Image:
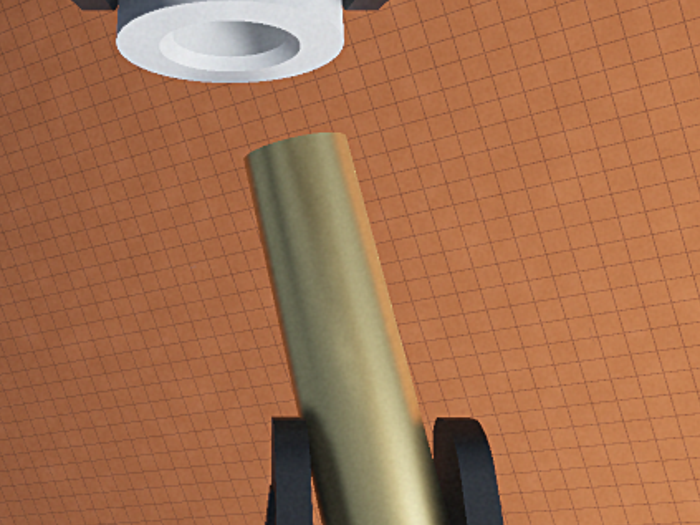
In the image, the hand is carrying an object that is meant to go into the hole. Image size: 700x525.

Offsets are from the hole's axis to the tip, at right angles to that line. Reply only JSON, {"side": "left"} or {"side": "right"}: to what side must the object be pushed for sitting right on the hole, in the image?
{"side": "left"}
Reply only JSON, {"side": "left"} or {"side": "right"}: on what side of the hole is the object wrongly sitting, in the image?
{"side": "right"}
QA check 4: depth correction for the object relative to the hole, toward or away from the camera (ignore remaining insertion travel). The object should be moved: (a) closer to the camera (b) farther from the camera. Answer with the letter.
a
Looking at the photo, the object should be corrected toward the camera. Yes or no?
Yes
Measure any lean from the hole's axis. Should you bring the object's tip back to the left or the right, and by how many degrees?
The right, 12°
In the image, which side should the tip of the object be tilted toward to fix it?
Right
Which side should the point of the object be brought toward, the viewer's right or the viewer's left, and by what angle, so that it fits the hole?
The viewer's right, 12°
